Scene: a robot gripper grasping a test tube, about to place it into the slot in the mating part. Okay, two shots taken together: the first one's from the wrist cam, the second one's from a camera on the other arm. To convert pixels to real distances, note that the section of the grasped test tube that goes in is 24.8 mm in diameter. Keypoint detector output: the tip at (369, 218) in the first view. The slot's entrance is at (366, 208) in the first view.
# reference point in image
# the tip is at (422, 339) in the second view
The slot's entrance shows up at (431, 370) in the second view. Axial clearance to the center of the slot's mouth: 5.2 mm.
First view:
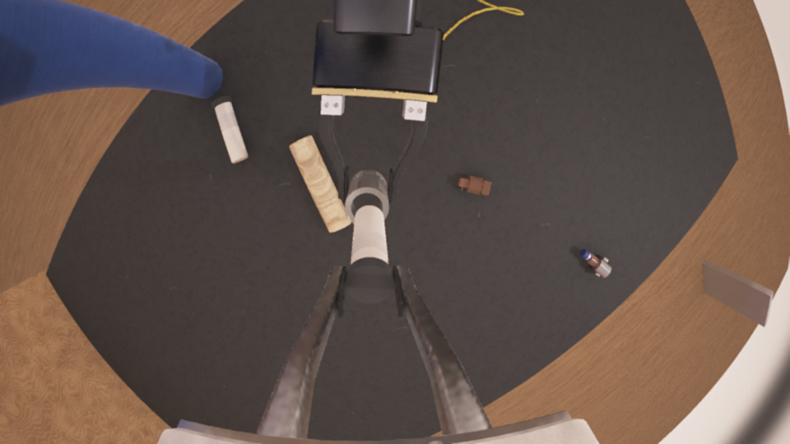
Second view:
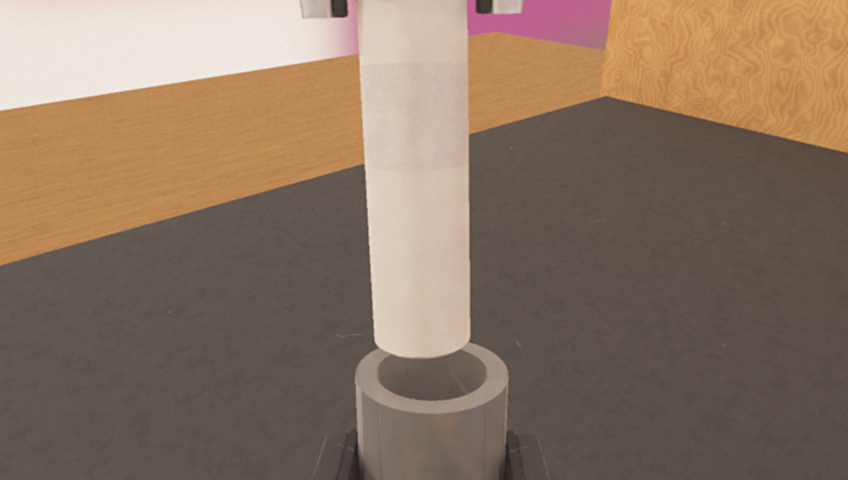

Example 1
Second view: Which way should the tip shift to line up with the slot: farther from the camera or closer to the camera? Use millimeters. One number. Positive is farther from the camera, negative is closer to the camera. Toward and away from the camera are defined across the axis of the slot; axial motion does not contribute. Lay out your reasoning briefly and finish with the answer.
The second view: tip at (422, 339), slot at (431, 370)
The first view: tip at (369, 218), slot at (366, 208)
Let g be the gap along the axis, d the offset away from the second view's camera, and s the offset to the right in the second view
s ≈ -2.4 mm
In the second view it looks 8.0 mm out along the axis: 0.88 g + 0.48 d = 8.0
In the first view it looks 8.5 mm out along the axis: 0.39 g + 0.92 d + 0.04 s = 8.5
Solving: g = 5.2 mm, d = 7.1 mm
=> -7.1
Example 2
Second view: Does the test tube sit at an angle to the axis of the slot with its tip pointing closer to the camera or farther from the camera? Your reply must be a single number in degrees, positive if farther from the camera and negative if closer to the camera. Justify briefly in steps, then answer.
Tip at (422, 339)
50 mm back along its center line: (416, 146)
If it were straight, that would be at (421, 147)
The difference has a component of 0.6 px farther from the camera
At about 0.53 px/mm, that's 0.6 / 0.53 = 1.1 mm
Its tail end leans asin(1.1 / 50) = 1° that way, so its tip points closer to the camera
=> -1
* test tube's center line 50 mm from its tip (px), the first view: (369, 248)
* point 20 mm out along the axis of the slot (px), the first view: (366, 217)
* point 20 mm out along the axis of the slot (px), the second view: (431, 296)
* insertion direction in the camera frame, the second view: [0.00, 0.96, 0.28]
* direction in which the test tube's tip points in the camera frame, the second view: [0.03, 0.97, 0.26]
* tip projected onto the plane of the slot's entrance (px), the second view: (422, 357)
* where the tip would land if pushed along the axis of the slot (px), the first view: (369, 215)
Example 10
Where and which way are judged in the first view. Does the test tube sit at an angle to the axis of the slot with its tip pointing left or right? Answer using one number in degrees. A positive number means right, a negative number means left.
-1
